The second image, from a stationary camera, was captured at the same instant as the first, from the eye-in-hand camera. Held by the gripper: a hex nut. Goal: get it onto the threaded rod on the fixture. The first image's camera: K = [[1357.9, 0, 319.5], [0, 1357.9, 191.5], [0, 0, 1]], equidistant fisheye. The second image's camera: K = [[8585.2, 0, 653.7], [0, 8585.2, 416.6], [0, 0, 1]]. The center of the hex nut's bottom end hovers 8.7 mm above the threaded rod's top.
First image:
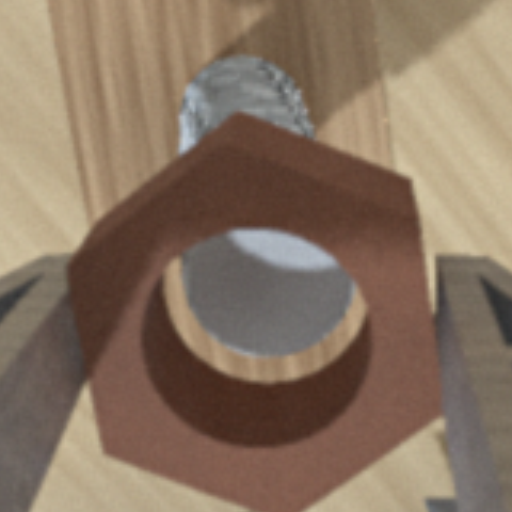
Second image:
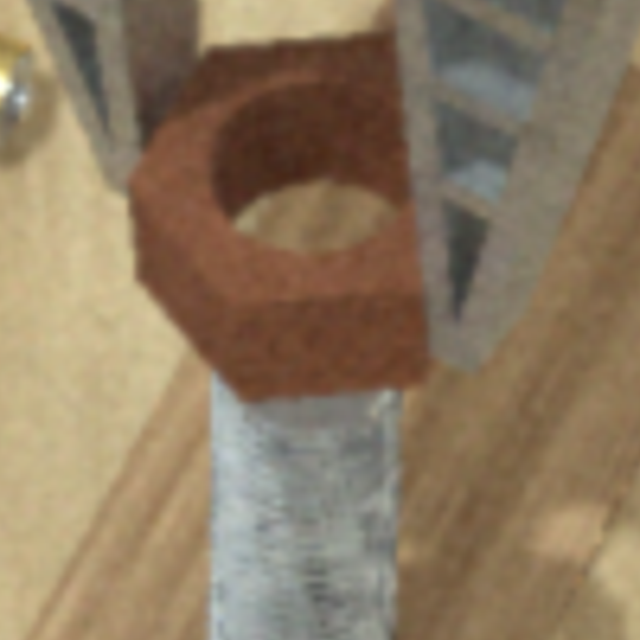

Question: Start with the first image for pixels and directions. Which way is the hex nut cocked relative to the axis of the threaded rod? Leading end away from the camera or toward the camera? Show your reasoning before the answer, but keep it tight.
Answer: Leading end at (266, 286)
10 mm back along its center line: (259, 326)
If it were straight, that would be at (275, 336)
The difference has a component of 12.9 px toward the camera
At about 12.2 px/mm, that's 12.9 / 12.2 = 1.1 mm
Its rear end leans asin(1.1 / 10) = 6° that way, so its leading end points away from the camera
So: away
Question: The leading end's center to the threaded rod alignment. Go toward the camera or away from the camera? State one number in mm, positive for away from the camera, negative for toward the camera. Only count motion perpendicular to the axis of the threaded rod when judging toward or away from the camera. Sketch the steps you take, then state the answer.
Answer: The first image: leading end at (266, 286), threaded rod at (271, 280)
The second image: leading end at (320, 267), threaded rod at (307, 351)
Let g be the gap along the axis, d the offset away from the first image's camera, and s the offset to the right in the first image
s ≈ -0.5 mm
In the first image it looks 0.4 mm out along the axis: 0.38 g + 0.92 d = 0.4
In the second image it looks 6.7 mm out along the axis: 0.46 g - 0.81 d - 0.36 s = 6.7
Solving: g = 8.6 mm, d = -3.1 mm
So: 3.1
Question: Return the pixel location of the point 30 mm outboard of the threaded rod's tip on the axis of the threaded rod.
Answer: (301, 445)
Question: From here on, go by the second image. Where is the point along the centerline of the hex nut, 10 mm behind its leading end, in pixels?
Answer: (315, 193)
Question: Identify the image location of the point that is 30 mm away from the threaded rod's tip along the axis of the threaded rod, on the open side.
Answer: (312, 174)
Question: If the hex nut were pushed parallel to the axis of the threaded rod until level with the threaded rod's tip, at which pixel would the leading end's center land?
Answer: (319, 317)
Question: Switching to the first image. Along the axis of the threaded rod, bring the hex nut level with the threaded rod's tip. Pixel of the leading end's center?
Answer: (260, 248)
